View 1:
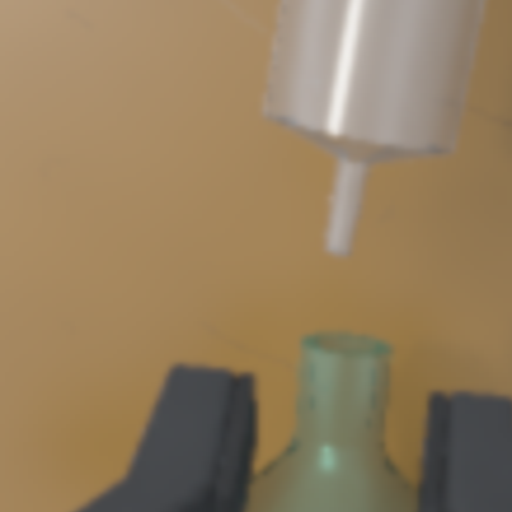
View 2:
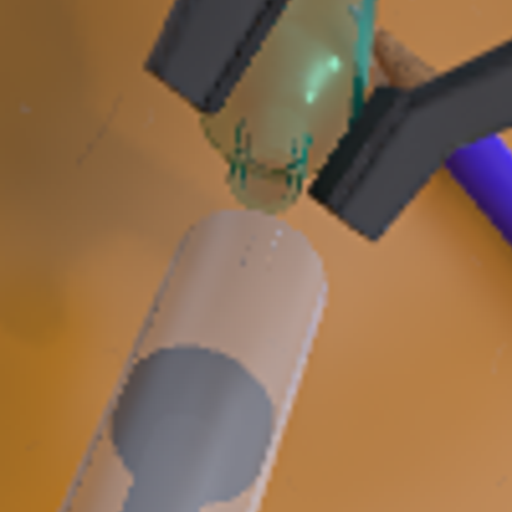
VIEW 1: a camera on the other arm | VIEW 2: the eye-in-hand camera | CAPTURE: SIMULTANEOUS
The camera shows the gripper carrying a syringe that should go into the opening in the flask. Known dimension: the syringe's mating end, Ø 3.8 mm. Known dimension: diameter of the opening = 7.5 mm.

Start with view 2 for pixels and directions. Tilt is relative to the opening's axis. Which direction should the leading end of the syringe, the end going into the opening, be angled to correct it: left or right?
left
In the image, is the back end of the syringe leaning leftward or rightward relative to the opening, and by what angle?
Leftward, 6°
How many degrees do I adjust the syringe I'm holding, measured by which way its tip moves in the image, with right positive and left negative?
-6°
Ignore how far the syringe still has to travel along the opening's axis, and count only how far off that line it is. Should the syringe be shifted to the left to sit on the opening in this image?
Yes
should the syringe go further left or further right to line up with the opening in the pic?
further left
